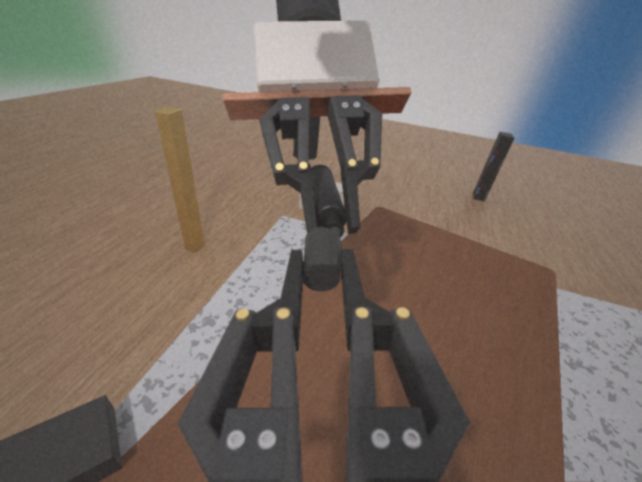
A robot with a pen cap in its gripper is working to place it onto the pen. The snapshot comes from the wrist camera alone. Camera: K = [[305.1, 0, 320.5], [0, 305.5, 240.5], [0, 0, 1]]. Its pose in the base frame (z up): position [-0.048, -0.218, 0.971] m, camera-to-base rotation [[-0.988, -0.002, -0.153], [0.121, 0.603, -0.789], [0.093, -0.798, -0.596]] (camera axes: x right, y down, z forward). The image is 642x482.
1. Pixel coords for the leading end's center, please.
[321, 240]
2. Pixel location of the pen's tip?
[336, 239]
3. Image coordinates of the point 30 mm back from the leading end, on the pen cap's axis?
[321, 278]
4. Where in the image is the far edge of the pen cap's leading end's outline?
[324, 252]
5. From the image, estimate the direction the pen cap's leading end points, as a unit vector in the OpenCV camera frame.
[0.00, -0.60, 0.80]
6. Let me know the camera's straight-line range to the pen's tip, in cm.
18.5 cm
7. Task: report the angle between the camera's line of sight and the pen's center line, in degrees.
38°
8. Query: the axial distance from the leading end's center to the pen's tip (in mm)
11.7 mm
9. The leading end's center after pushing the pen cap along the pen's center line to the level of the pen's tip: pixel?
[318, 228]
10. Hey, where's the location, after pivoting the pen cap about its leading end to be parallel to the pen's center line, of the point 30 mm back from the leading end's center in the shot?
[328, 278]
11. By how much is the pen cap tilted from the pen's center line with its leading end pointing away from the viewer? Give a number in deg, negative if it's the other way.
2
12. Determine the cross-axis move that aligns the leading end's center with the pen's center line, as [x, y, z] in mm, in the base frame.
[-11.5, 0.0, -8.1]
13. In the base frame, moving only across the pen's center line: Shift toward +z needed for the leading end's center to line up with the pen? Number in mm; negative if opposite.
-8.1
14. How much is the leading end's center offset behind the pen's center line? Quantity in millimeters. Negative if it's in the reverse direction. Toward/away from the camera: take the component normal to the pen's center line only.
-11.1
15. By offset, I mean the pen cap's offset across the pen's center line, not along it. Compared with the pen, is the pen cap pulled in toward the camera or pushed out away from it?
Pulled in
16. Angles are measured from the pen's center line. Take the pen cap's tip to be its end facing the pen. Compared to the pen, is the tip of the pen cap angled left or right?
Right.
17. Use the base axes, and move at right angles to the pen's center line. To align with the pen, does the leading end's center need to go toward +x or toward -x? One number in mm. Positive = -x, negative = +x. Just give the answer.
11.5
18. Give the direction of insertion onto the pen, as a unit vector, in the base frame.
[0.00, -1.00, 0.00]
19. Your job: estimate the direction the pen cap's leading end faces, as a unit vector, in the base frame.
[-0.12, -0.99, 0.00]
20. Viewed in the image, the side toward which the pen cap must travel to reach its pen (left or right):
Right
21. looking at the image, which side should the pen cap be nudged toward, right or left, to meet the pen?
right
